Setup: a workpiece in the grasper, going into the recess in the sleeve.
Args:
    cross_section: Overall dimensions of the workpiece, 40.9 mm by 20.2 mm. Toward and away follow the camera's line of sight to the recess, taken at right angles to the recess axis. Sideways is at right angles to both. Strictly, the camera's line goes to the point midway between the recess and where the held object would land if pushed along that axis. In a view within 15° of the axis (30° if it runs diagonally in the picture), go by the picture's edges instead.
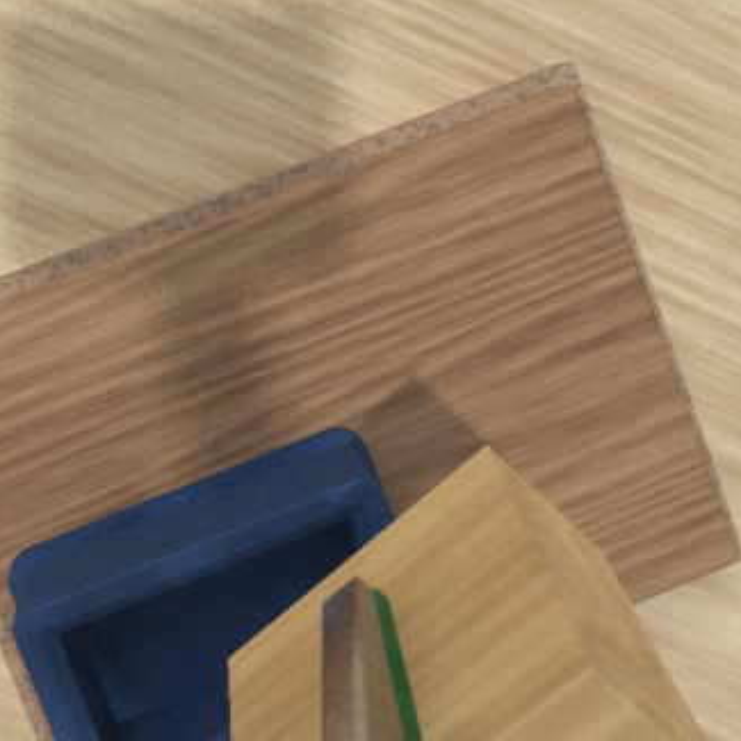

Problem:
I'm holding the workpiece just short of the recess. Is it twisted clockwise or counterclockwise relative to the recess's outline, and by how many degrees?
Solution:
Counterclockwise, 26 degrees.
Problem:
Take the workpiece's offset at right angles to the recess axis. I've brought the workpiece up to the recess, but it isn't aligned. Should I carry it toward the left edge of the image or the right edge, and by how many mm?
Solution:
The left edge, 23 mm
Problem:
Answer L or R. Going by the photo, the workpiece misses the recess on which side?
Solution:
R
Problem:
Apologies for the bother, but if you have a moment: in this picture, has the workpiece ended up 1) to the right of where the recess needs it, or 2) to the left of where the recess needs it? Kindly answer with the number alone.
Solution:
1
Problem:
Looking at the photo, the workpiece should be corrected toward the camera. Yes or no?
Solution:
No
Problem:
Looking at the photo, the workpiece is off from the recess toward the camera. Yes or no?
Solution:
Yes
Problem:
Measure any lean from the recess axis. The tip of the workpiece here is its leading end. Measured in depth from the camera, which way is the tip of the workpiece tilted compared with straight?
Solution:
Toward the camera
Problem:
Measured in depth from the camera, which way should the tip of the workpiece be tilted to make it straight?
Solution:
Away from the camera
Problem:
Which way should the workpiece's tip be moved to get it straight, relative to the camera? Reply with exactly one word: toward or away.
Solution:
away
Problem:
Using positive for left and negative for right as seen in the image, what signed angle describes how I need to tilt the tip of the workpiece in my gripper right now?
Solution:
10°
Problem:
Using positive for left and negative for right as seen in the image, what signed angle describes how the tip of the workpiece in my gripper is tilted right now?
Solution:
-10°
